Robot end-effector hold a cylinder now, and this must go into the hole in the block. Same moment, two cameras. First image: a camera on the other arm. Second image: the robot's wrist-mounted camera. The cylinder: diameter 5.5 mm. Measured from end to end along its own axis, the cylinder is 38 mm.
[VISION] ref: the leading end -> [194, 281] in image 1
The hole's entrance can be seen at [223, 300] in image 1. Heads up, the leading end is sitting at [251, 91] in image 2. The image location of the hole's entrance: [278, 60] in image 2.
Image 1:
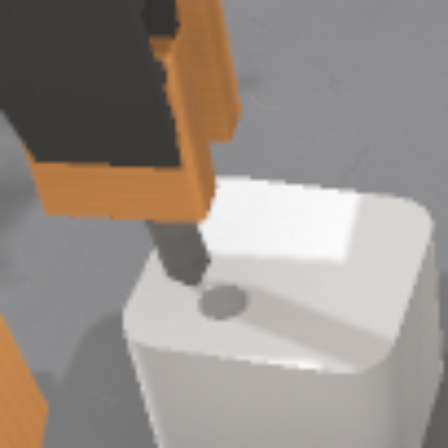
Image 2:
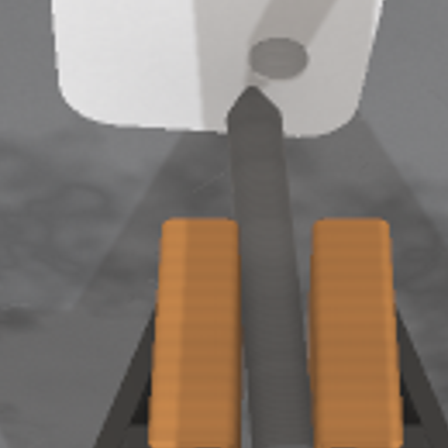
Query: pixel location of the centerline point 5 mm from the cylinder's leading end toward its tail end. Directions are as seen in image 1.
[183, 253]

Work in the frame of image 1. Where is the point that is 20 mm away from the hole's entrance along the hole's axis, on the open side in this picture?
[194, 171]

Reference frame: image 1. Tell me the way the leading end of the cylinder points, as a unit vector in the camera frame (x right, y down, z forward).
[0.08, 0.59, 0.80]

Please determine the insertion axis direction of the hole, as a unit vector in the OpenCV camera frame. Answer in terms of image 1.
[0.00, 0.66, 0.75]

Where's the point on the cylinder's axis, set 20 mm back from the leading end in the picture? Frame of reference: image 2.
[267, 267]

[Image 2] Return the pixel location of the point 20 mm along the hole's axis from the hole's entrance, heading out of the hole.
[279, 230]

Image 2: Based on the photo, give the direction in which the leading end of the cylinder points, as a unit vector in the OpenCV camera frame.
[-0.08, -0.89, 0.45]

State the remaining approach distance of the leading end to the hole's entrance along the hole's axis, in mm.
0 mm

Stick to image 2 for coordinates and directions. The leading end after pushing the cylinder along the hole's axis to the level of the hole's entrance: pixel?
[251, 89]

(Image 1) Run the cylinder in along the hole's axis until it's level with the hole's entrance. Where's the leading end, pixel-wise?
[194, 282]

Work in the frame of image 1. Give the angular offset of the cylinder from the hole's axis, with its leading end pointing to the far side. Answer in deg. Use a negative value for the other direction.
3

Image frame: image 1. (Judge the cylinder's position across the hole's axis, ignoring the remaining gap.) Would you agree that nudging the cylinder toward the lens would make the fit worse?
No

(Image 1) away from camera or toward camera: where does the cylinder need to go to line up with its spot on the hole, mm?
toward camera, 4 mm

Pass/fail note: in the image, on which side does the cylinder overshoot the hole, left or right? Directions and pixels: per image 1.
Left

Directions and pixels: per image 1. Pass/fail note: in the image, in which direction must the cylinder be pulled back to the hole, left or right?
Right
